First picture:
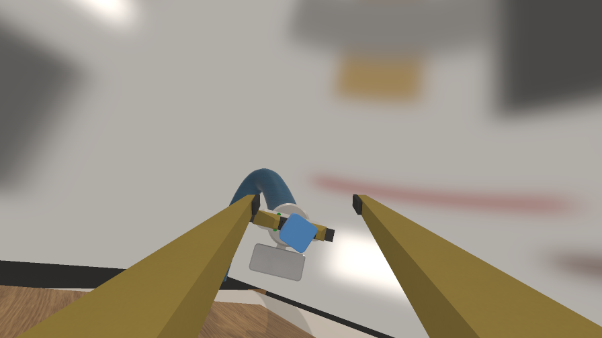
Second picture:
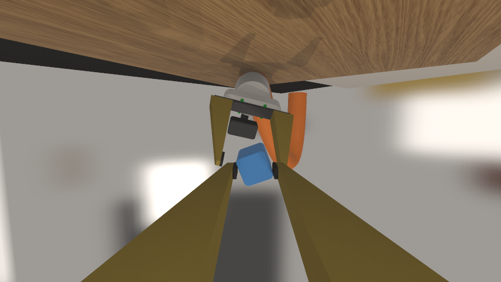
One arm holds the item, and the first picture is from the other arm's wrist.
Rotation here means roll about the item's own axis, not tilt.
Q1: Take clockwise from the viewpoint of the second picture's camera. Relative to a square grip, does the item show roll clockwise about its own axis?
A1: No
